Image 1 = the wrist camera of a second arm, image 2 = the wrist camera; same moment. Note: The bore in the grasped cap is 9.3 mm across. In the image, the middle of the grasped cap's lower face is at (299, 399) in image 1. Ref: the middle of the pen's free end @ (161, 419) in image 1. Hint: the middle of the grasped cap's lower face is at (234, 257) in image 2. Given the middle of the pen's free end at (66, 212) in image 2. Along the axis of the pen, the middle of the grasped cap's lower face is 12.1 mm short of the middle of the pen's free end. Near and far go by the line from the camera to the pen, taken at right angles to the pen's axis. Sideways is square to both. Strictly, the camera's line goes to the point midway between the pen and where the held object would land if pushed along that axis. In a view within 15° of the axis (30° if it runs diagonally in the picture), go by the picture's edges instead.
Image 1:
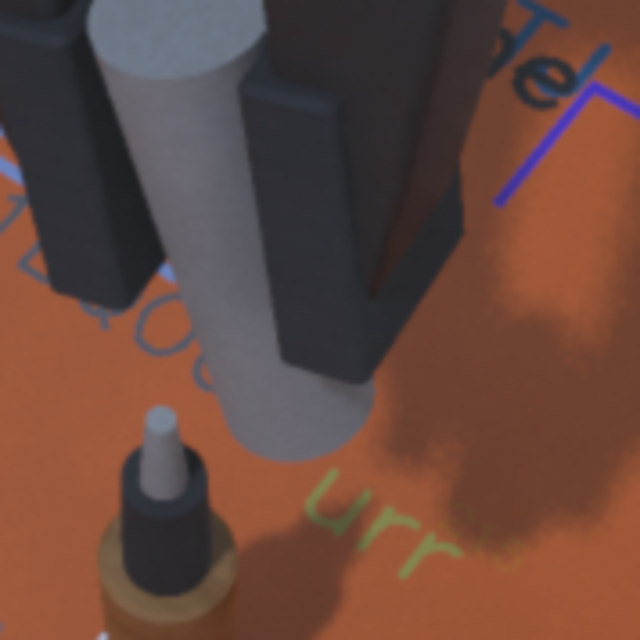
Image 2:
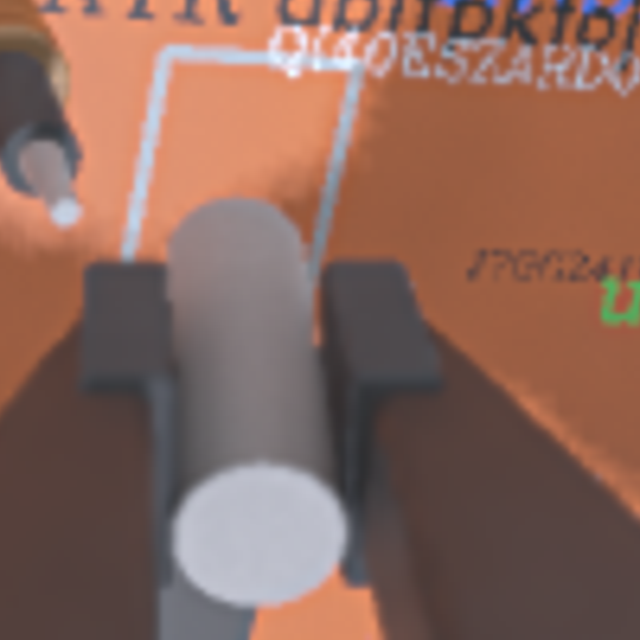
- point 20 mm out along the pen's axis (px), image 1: (155, 288)
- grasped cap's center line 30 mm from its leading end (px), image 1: (216, 123)
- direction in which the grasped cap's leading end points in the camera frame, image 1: [0.20, 0.60, 0.78]
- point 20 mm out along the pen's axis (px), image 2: (121, 328)
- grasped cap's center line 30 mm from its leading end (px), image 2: (252, 455)
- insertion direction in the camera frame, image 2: [-0.24, -0.44, 0.87]
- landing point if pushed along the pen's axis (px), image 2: (195, 192)
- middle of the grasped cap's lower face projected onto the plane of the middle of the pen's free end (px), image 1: (293, 472)
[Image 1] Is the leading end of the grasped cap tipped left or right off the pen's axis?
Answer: right
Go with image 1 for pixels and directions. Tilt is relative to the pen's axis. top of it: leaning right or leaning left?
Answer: left
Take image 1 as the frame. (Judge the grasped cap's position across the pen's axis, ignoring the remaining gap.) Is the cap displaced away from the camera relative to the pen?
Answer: No
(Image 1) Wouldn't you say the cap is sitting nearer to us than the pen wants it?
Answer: Yes
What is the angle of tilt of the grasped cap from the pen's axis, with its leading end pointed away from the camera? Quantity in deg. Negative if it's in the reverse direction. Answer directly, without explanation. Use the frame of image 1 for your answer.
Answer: -7.0
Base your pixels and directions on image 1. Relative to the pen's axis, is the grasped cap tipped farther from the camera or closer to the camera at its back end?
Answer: farther
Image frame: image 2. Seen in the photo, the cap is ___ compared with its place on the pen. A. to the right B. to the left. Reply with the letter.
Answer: A
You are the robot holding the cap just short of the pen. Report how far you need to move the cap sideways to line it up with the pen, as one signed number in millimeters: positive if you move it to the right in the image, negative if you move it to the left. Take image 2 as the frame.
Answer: -11 mm
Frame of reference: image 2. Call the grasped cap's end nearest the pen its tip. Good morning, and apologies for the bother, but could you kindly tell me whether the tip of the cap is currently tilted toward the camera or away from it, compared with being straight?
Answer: Away
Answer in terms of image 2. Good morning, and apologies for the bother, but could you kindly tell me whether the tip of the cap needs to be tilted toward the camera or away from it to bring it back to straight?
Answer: Toward
